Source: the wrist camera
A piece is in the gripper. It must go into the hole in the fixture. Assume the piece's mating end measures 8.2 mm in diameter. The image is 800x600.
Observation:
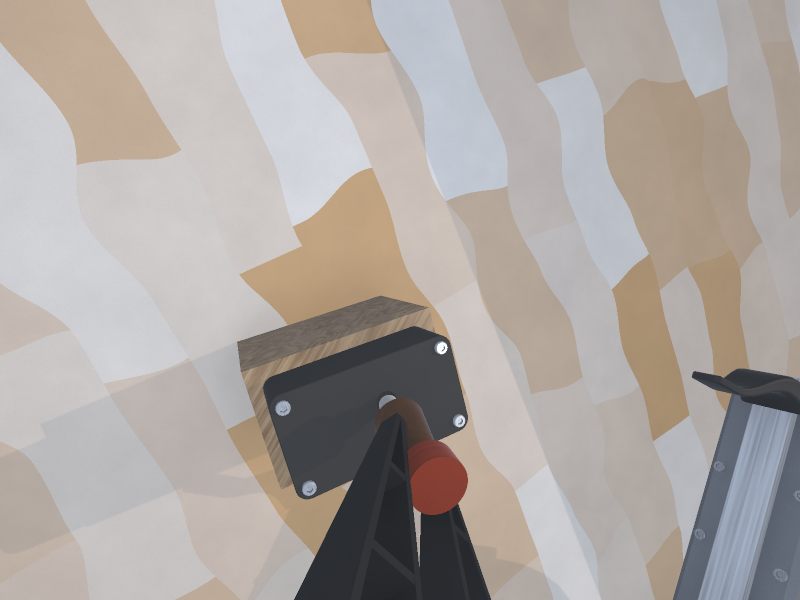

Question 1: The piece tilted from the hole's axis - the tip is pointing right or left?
right

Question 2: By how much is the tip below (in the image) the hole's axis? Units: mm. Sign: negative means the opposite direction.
0.2

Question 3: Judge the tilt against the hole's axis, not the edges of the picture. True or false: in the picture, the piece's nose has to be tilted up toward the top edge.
False

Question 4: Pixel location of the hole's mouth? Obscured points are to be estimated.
(386, 401)

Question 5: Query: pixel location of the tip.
(387, 403)

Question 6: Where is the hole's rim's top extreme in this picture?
(386, 391)

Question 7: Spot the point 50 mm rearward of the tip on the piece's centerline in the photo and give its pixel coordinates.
(425, 465)

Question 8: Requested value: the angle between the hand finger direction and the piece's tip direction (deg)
20.6°

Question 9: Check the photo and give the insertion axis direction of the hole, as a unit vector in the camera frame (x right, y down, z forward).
[-0.36, -0.09, 0.93]

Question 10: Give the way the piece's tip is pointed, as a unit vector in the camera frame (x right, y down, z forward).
[-0.27, -0.18, 0.94]

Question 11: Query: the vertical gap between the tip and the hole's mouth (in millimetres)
2.1 mm

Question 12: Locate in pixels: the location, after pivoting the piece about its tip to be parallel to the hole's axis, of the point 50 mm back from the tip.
(439, 449)

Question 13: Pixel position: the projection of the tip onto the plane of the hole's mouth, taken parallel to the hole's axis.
(386, 401)
